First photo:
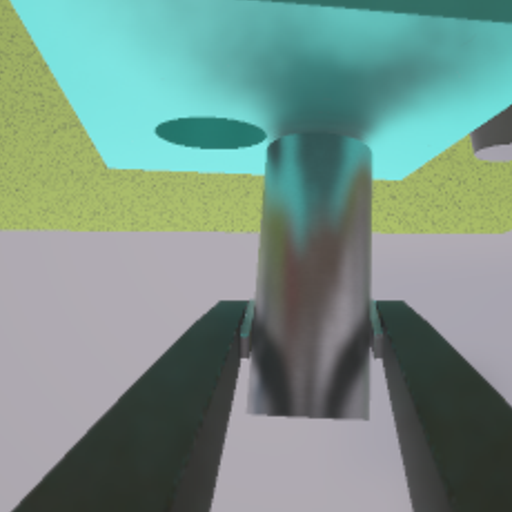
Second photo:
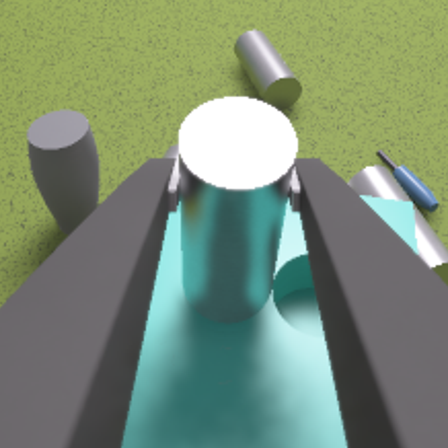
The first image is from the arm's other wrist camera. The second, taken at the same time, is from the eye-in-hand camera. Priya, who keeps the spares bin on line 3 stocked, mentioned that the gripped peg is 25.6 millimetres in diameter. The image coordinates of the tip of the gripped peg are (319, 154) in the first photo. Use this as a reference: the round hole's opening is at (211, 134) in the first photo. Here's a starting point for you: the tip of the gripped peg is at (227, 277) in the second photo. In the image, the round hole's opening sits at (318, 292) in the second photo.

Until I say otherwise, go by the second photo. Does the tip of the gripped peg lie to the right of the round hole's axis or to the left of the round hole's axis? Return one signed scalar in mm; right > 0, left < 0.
-25.9
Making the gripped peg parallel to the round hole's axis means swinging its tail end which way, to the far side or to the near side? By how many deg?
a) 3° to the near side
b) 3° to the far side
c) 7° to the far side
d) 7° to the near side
c
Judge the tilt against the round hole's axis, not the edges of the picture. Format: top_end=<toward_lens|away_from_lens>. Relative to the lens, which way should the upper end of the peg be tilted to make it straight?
top_end=away_from_lens
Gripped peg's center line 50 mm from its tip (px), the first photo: (309, 371)
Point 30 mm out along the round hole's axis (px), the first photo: (206, 260)
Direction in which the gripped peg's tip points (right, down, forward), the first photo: [0.05, -0.94, 0.35]
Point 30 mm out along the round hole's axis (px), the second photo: (328, 221)
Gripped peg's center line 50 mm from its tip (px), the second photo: (235, 165)
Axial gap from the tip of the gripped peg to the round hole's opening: 4.5 mm
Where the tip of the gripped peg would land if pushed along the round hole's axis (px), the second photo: (227, 287)
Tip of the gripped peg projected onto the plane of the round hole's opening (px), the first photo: (319, 136)
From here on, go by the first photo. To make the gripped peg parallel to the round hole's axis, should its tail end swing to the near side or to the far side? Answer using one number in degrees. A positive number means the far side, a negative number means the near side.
7
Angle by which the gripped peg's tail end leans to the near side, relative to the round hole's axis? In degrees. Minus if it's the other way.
7
